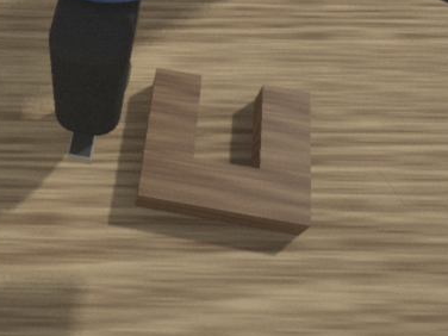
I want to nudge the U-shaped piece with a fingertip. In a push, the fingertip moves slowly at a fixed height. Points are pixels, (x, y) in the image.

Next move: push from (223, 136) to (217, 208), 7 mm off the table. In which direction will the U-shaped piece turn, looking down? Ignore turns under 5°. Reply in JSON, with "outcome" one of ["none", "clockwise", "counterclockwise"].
{"outcome": "none"}
